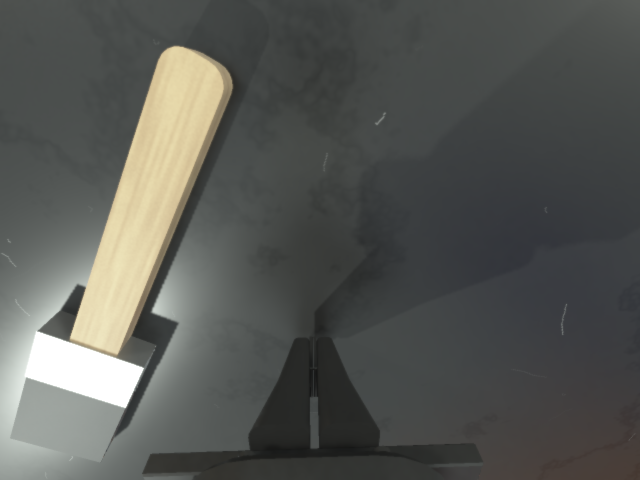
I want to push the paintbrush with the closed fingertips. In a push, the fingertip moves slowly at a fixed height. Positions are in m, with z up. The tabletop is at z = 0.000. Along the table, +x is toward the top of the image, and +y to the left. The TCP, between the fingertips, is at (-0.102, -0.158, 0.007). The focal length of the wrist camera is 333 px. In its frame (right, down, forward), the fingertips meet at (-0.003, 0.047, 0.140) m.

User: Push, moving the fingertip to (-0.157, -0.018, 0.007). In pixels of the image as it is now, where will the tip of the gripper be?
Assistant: (21, 443)

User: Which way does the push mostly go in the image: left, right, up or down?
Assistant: left

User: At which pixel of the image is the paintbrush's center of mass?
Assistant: (105, 329)

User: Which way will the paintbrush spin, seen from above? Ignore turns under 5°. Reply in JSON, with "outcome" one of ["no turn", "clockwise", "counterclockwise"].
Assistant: {"outcome": "clockwise"}
